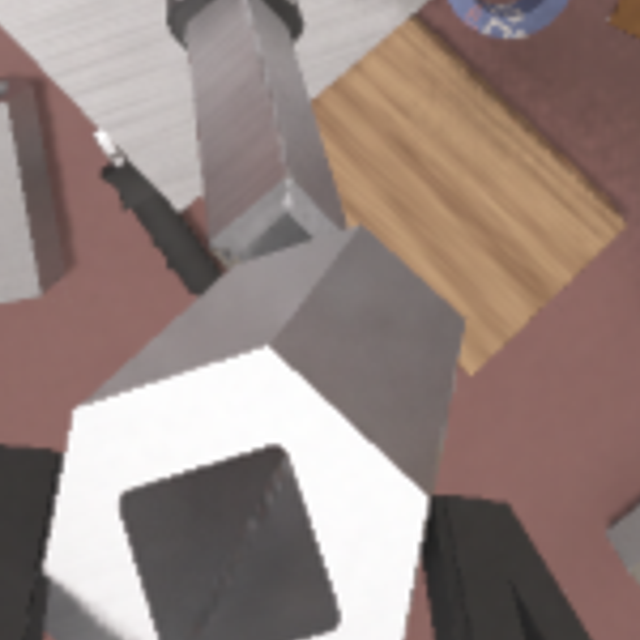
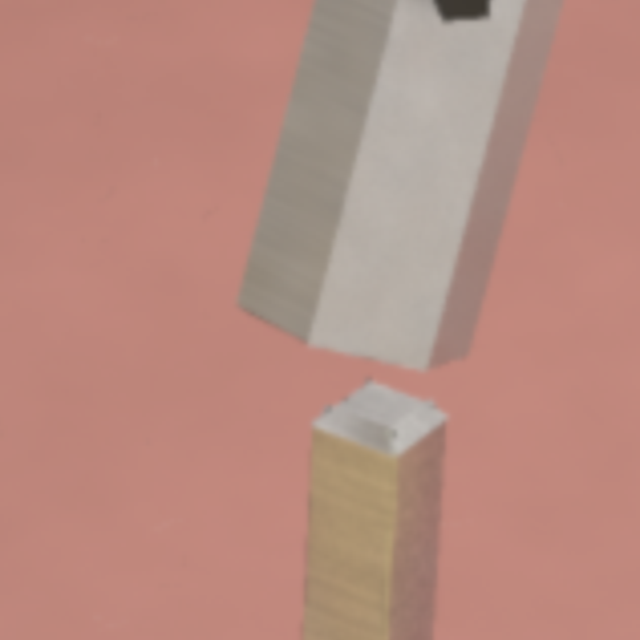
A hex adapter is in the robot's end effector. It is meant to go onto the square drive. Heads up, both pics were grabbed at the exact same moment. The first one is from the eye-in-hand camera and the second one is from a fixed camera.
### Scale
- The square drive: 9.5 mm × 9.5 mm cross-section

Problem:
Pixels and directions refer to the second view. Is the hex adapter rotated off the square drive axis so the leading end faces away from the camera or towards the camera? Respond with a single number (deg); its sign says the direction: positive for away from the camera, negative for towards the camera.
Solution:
-18
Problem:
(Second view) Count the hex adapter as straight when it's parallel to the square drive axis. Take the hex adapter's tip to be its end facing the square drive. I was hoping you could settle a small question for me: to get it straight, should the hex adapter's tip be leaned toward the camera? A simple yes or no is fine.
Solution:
No
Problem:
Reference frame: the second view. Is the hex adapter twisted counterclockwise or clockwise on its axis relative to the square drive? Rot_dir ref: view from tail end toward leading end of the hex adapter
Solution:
Clockwise
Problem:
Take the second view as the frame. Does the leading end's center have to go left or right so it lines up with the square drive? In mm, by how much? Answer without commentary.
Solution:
Right, 3 mm
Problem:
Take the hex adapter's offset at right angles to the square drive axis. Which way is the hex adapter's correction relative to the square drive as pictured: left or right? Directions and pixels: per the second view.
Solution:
Right
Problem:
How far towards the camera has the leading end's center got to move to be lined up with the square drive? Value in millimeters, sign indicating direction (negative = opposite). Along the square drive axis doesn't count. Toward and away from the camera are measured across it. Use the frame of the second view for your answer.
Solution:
-4
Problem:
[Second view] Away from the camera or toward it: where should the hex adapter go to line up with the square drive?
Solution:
Away from it
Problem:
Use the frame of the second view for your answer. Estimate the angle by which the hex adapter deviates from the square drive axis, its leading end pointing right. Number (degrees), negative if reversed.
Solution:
-11
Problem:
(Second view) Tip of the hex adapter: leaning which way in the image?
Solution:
Left
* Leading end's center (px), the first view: (336, 359)
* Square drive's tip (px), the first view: (284, 257)
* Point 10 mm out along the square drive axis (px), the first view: (295, 311)
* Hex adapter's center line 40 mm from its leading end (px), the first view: (257, 505)
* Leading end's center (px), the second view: (351, 333)
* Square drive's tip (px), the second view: (380, 404)
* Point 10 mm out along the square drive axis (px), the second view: (385, 312)
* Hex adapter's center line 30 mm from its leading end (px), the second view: (433, 23)
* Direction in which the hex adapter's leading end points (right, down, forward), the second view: [-0.22, 0.96, 0.19]
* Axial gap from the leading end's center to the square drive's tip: 10 mm
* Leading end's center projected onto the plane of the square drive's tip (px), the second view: (346, 426)
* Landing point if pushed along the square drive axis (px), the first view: (322, 301)
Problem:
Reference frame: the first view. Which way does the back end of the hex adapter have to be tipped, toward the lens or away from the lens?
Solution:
Away from the lens
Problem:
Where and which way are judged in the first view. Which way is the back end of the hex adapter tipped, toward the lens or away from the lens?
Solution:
Toward the lens
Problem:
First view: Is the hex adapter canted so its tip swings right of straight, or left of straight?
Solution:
Right
